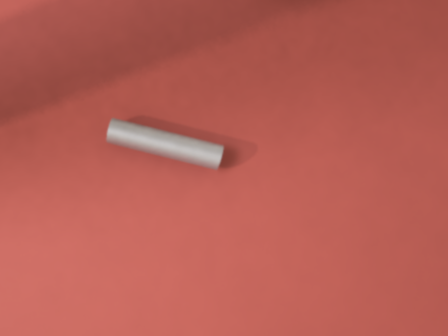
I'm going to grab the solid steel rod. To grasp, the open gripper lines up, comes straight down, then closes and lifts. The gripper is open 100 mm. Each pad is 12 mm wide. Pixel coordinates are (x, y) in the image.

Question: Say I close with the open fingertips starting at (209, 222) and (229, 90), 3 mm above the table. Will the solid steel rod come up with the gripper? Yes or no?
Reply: Yes
